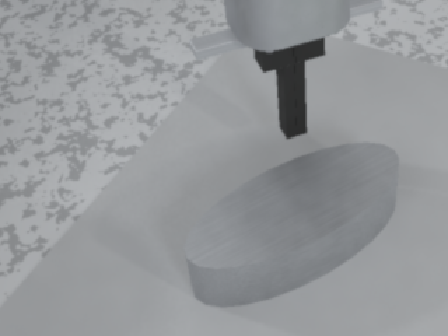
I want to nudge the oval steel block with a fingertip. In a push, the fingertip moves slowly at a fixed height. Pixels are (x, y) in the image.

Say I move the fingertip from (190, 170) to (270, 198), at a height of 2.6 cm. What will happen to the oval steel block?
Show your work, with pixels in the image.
In the image, it goes mostly right.
The center of mass is at (297, 221). Projected to the push's height, it's at (296, 207).
The push's line passes through the center of mass.
Pushing right, through the center of mass, slides it with almost no turn.
Answer: It slides along with almost no turn.
